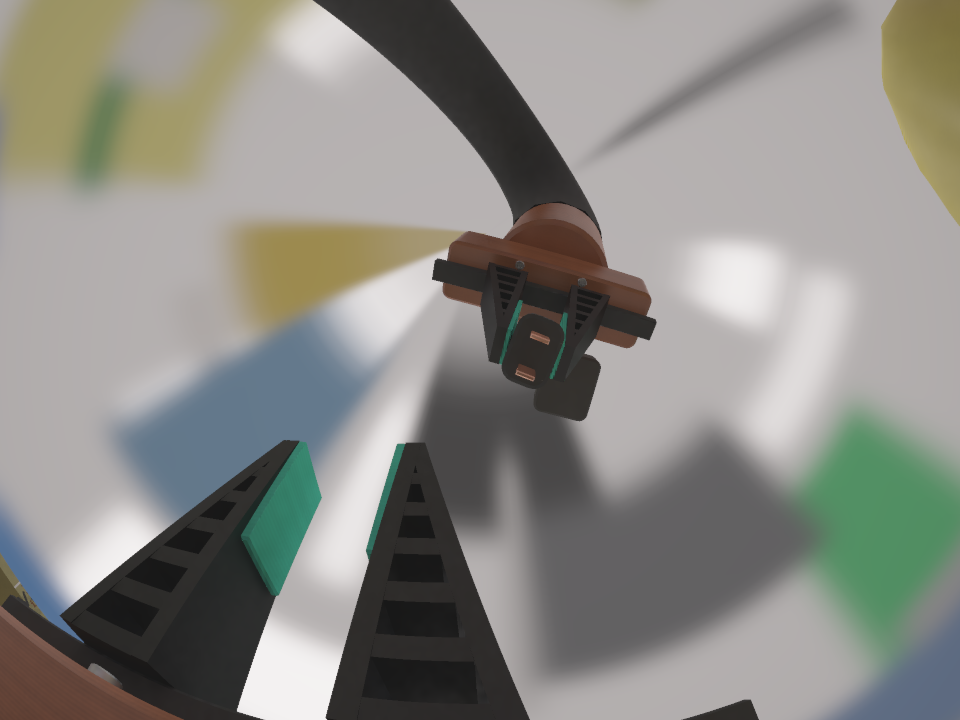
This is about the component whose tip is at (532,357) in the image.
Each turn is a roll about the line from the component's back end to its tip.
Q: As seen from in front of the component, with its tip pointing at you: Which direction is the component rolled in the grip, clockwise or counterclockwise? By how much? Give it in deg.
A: Clockwise, 5.9°
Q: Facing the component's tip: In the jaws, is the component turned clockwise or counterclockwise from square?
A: Clockwise
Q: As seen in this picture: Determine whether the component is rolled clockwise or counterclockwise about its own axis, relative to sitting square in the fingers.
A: Clockwise
